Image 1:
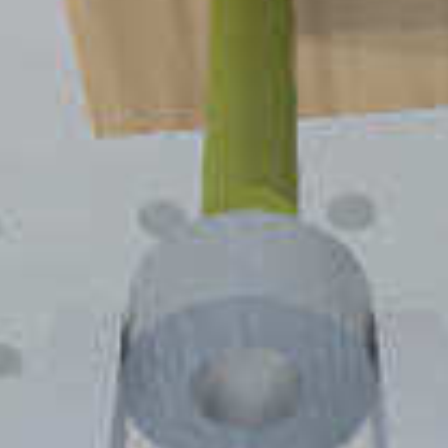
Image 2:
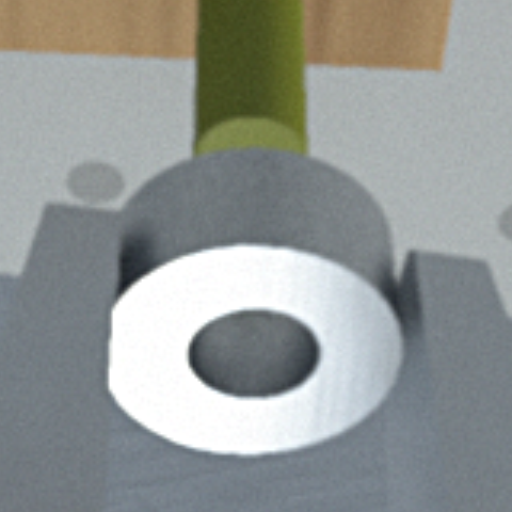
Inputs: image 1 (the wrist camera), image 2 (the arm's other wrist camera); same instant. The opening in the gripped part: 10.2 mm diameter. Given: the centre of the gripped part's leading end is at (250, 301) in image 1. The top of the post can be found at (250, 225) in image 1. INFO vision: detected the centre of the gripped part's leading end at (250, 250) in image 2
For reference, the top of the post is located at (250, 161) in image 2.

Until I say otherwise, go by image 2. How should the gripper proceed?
It's lined up and straight, so guide it straight on.

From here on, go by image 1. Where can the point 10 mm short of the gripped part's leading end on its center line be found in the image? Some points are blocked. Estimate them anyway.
(248, 383)

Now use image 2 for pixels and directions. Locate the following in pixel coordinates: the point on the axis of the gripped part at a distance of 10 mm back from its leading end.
(252, 347)

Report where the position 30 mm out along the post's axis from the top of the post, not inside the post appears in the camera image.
(251, 451)

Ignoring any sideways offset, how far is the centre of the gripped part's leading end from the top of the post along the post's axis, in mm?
10.2 mm

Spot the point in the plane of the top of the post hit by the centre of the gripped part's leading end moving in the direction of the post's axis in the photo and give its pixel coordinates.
(250, 161)

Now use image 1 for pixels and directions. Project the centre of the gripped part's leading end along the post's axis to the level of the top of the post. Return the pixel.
(250, 225)
